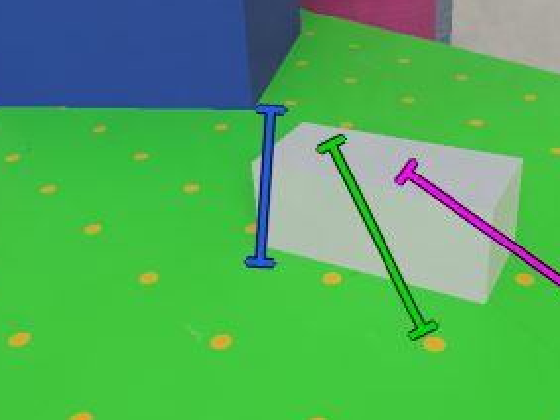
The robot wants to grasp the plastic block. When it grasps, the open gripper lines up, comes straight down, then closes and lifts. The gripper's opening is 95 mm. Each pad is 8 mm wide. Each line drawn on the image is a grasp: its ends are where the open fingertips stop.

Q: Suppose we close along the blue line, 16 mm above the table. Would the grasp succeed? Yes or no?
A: No
